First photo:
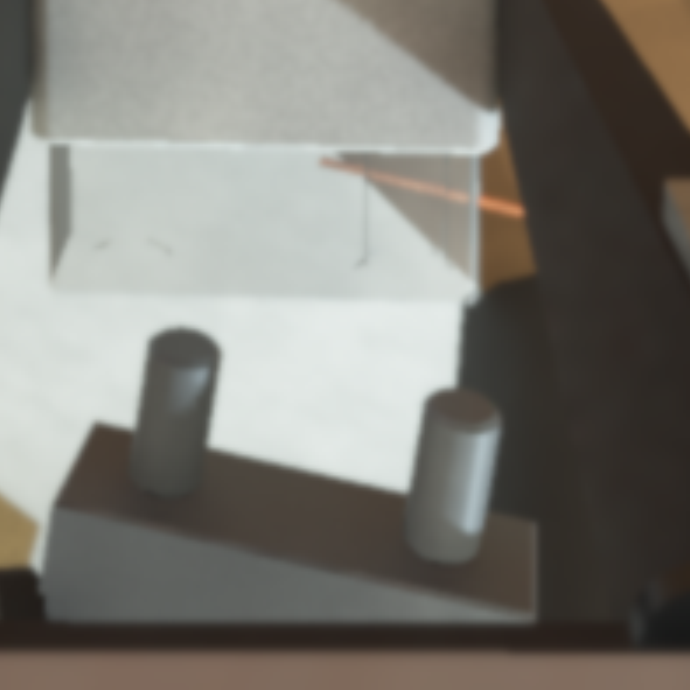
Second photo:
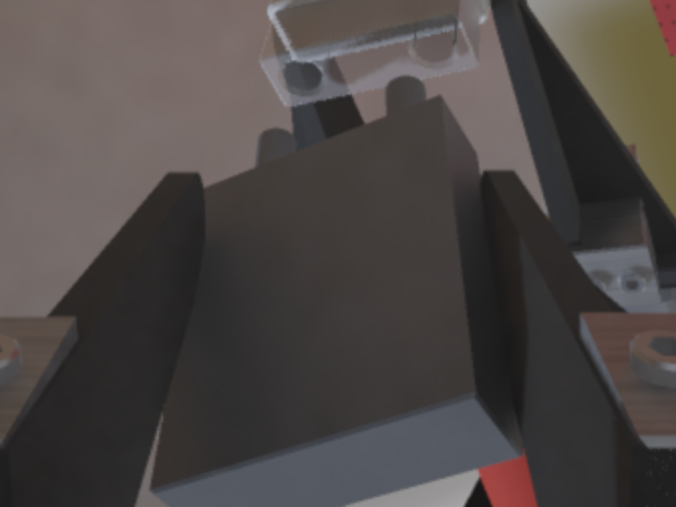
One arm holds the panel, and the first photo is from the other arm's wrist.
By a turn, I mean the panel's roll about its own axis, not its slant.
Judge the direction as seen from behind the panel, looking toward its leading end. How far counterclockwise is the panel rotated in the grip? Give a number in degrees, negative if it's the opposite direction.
27
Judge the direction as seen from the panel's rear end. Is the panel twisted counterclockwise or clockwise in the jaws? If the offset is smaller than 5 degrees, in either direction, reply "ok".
Counterclockwise
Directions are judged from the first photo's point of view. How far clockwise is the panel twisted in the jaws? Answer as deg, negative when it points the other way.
27
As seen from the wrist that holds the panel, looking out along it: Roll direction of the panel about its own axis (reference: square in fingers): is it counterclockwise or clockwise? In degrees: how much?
27 degrees counterclockwise
